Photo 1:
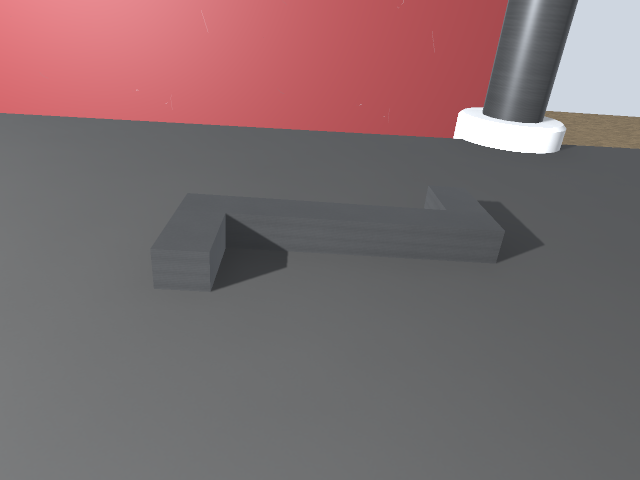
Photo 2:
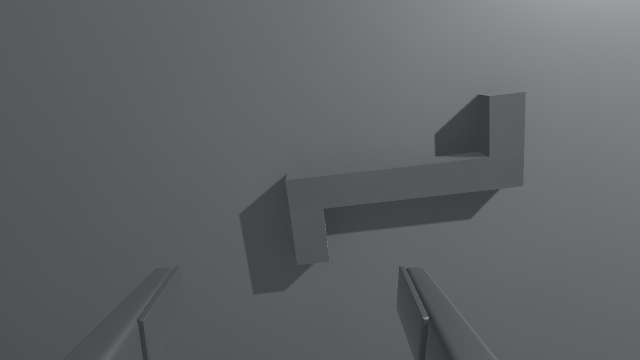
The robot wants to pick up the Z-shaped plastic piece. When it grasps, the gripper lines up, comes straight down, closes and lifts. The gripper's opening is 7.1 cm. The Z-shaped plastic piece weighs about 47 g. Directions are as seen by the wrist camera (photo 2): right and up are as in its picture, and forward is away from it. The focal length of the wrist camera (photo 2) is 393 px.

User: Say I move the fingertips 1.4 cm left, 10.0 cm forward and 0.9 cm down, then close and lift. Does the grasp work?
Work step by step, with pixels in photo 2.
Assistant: Open fingertips: (218, 256) and (339, 255)
Their height above the table: 0.7 cm
Way in: clear.
The fingers overlap it by 0.7 cm from their tips.
Width at the pads: 1.7 cm
Once gripped, the pads press on it head-on.
Weight: about 47 g
Center of mass: (402, 179), 6.7 cm horizontally from the middle of where it's gripped
The pads can hold that.
Answer: Yes

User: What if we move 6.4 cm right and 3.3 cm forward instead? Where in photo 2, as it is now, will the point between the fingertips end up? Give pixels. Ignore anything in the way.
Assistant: (451, 265)

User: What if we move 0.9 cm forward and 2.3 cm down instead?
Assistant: (292, 344)

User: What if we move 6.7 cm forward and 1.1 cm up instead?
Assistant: (300, 228)

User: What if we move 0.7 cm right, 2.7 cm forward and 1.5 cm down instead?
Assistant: (313, 305)
